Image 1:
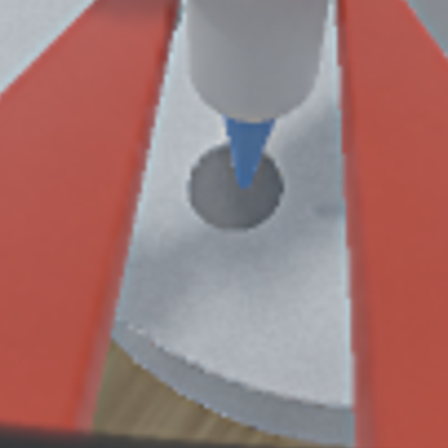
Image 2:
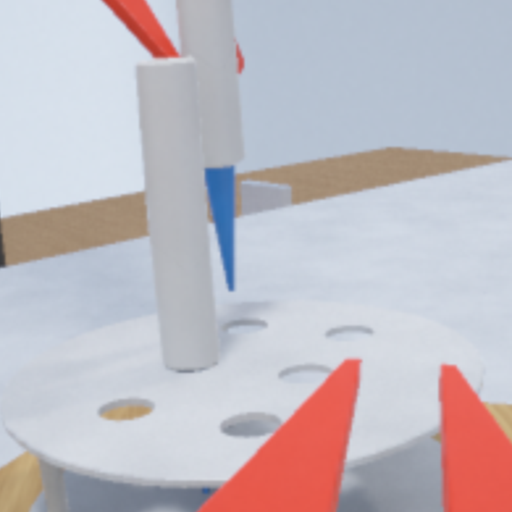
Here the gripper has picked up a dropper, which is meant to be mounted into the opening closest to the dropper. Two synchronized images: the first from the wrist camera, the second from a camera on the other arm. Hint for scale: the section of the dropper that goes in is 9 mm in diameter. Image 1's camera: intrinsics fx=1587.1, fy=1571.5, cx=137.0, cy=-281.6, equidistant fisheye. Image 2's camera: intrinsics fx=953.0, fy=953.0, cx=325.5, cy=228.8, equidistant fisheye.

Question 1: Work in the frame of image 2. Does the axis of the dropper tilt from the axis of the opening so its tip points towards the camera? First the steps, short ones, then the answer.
If it were straight, the dropper would be seen about 75° from end-on
It's seen about 70° from end-on
Its top leans 75 - 70 = 5° towards the camera, so its tip points away from the camera
So: No
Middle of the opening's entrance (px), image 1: [235, 186]
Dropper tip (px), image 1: [244, 181]
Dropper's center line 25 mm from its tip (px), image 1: [250, 105]
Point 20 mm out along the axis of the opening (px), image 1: [228, 138]
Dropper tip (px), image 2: [231, 290]
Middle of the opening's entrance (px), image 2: [244, 326]
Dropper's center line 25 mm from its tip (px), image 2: [222, 202]
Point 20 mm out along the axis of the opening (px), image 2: [238, 255]
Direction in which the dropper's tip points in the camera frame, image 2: [0.07, 0.96, 0.29]
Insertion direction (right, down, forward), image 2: [0.06, 0.98, 0.21]
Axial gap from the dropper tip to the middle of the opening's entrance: 10.0 mm
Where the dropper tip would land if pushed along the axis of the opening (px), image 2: [234, 325]
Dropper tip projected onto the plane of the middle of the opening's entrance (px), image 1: [246, 204]
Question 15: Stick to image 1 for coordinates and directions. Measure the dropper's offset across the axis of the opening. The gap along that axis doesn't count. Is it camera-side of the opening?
Yes.
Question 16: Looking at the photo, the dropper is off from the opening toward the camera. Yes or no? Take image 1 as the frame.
Yes
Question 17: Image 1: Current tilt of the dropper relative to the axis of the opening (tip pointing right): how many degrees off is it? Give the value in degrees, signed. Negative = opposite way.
-4
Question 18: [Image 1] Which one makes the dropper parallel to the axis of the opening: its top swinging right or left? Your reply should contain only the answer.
Left
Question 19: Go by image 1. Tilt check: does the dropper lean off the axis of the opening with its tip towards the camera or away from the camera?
Towards
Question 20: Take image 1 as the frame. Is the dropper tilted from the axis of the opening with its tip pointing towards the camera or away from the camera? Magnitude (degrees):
3 deg towards
